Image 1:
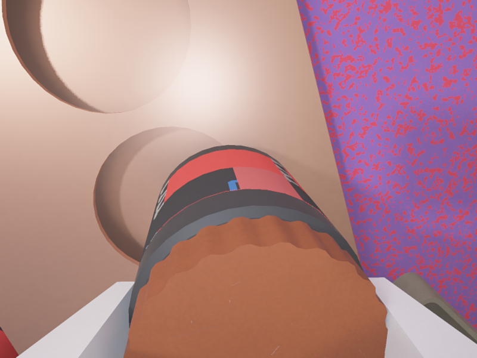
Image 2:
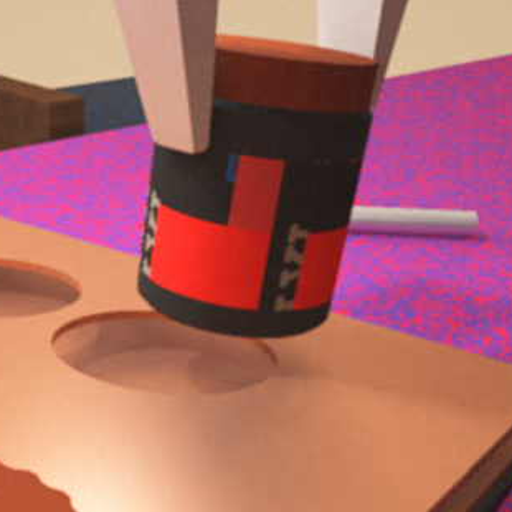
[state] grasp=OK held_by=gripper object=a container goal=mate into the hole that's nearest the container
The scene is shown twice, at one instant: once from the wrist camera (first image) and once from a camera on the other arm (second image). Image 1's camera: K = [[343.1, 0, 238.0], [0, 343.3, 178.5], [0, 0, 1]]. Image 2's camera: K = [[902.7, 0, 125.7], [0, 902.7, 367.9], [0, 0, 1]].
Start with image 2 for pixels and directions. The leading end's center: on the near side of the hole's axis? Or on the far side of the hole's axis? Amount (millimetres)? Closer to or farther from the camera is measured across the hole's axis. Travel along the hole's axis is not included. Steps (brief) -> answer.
Image 2: leading end at (231, 302), hole at (164, 347)
Image 1: leading end at (229, 213), hole at (173, 204)
Let g be the gap along the axis, d the offset away from image 2's camera, and s the offset to the right in image 2
s ≈ 18.8 mm
In image 2 it looks 16.3 mm out along the axis: 0.93 g + 0.36 d - 0.01 s = 16.3
In image 1 it looks -0.1 mm out along the axis: 0.34 g - 0.84 d + 0.43 s = -0.1
Solving: g = 12.1 mm, d = 14.6 mm
Final answer: Far side, 14.6 mm
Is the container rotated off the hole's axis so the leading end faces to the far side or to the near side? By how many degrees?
Far side, 2°
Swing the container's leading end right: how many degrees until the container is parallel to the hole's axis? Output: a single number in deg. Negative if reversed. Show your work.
Leading end at (231, 302)
50 mm back along its center line: (258, 141)
If it were straight, that would be at (252, 139)
The difference has a component of 6.4 px right
At about 3.46 px/mm, that's 6.4 / 3.46 = 1.8 mm
Its back end leans asin(1.8 / 50) = 2° that way, so its leading end points left
Final answer: 2
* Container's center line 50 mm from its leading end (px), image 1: (245, 286)
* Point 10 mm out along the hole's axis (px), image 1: (172, 212)
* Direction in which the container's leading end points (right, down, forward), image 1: [-0.12, -0.32, 0.94]
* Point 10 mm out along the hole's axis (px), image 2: (167, 316)
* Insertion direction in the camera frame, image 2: [-0.08, 0.92, 0.38]
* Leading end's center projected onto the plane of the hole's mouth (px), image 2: (226, 338)
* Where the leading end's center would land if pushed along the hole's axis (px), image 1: (227, 204)
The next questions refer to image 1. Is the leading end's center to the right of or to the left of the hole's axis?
Right
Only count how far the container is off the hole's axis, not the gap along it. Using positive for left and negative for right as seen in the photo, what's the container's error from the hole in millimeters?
-23.9 mm
